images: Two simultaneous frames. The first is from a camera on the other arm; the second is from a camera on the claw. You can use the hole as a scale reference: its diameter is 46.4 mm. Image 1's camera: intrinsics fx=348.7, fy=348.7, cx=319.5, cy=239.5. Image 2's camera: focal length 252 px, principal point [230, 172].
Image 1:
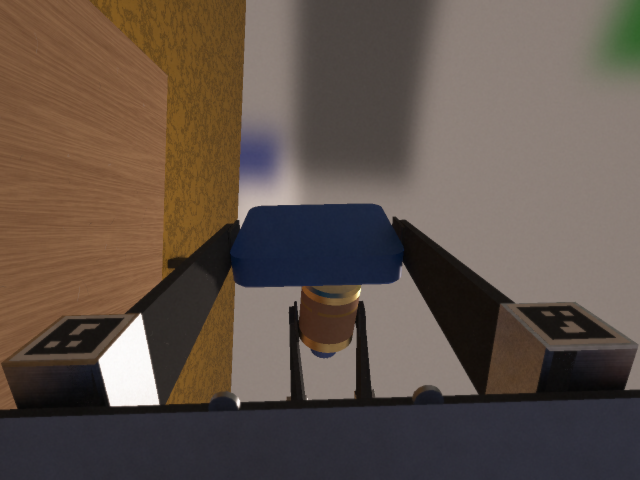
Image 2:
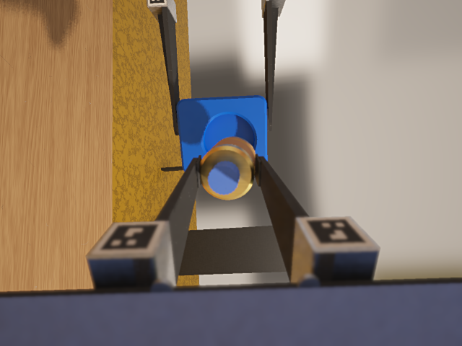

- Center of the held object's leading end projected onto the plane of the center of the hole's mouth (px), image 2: [233, 153]
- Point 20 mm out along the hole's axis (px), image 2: [228, 143]
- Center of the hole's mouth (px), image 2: [228, 140]
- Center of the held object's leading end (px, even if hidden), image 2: [233, 158]
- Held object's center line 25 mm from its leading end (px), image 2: [229, 166]
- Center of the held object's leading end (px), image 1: [332, 278]
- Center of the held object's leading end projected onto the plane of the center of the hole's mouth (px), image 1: [332, 241]
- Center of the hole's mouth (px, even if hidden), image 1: [326, 250]

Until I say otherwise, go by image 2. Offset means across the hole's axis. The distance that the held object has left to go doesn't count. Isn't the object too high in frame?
No

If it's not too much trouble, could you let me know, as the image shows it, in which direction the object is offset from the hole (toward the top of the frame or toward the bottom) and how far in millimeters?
Toward the bottom of the frame, 11 mm
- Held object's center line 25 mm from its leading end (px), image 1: [328, 310]

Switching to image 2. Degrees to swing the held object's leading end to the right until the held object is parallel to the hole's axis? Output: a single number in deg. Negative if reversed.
-5.8

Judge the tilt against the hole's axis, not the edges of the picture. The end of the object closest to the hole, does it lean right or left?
It leans right.

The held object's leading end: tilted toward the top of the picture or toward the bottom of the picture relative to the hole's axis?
Up

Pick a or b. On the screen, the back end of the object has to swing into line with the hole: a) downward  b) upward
b
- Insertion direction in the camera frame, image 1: [-0.01, -0.90, -0.43]
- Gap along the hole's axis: 25 mm
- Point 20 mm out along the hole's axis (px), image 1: [326, 281]
